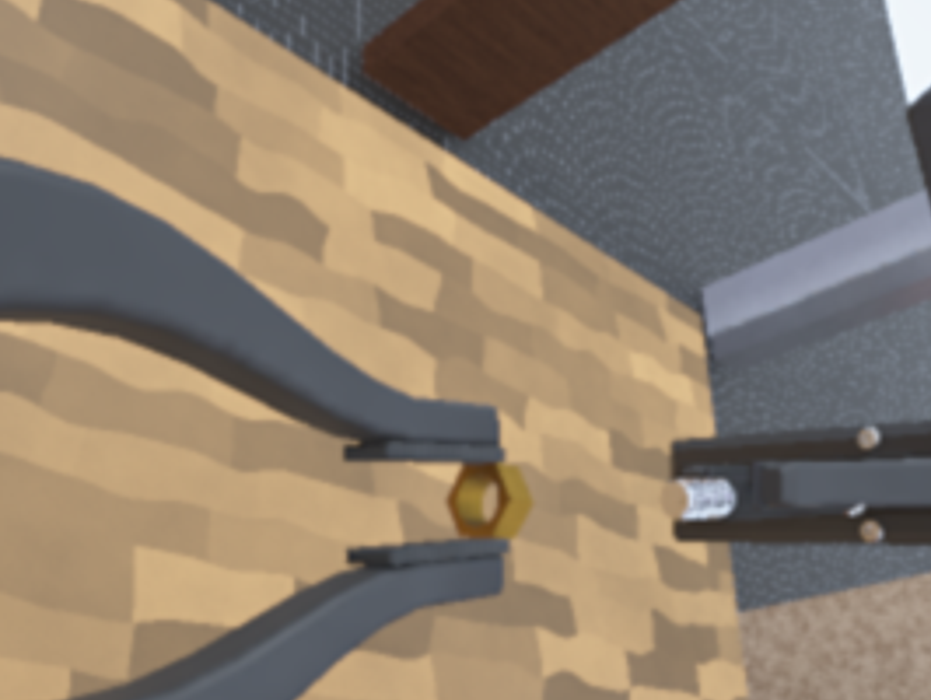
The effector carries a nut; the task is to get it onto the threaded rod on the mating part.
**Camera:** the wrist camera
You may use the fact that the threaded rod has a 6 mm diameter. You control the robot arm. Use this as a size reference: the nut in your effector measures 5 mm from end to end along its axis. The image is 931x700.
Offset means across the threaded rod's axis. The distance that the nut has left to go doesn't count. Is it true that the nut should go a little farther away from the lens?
No
